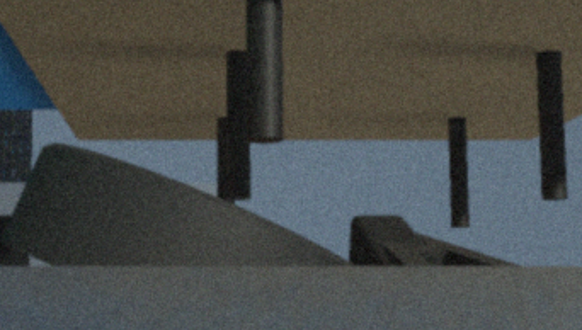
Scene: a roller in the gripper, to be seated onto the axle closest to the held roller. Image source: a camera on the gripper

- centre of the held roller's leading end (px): (207, 215)
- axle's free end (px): (265, 140)
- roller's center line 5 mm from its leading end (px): (194, 247)
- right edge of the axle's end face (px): (283, 140)
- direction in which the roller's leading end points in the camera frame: [0.39, -0.92, 0.09]
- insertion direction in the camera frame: [0.00, -0.99, 0.10]
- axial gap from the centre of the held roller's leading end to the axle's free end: 1.11 cm
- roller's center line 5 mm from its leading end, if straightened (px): (207, 249)
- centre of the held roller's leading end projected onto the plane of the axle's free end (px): (207, 139)
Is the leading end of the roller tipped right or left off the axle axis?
right
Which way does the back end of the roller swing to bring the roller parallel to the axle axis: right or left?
right
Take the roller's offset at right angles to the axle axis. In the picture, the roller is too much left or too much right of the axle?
Too much left
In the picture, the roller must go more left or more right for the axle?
More right
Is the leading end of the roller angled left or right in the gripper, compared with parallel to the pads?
right
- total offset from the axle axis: 0.85 cm
